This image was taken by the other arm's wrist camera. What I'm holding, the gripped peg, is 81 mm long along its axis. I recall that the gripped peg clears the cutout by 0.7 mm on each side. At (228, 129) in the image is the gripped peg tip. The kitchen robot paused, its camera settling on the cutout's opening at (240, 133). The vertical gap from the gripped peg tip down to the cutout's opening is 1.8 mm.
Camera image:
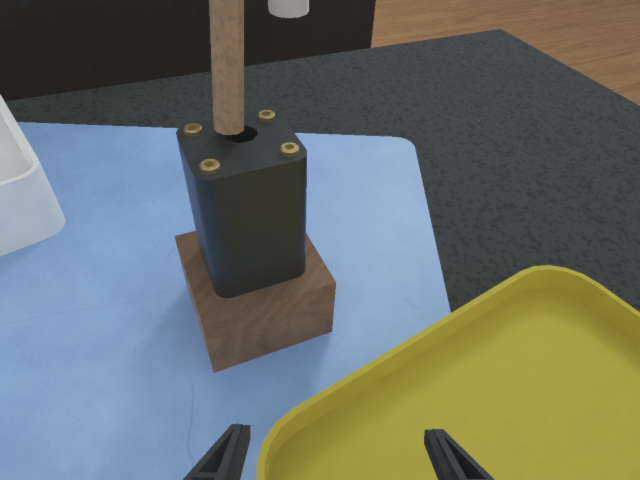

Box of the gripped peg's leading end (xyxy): [214, 123, 243, 135]
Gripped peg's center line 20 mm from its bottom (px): (227, 66)
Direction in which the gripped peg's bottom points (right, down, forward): [-0.10, 0.80, 0.59]
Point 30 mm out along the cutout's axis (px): (231, 40)
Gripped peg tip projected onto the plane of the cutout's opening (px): (229, 134)
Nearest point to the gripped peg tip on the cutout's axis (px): (240, 128)
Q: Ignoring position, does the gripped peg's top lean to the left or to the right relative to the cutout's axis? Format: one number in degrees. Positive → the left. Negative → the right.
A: -5.1
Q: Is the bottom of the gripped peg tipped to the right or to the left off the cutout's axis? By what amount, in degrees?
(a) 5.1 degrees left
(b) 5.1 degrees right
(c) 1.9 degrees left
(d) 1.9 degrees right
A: a
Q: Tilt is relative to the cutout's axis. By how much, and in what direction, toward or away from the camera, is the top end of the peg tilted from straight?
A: 6.9° away from the camera
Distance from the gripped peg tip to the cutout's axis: 0.37 cm
